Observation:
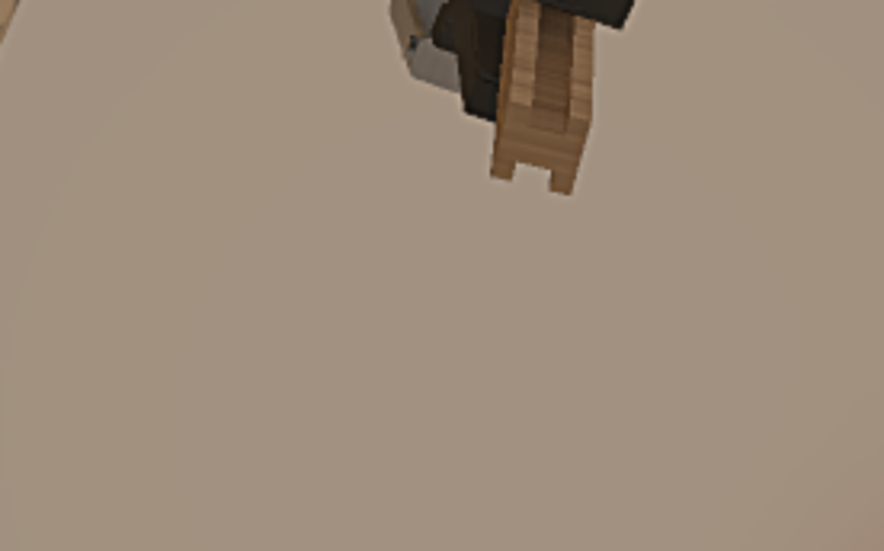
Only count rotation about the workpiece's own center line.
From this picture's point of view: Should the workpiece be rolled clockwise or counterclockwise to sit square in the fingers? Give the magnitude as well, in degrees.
Clockwise, 7°
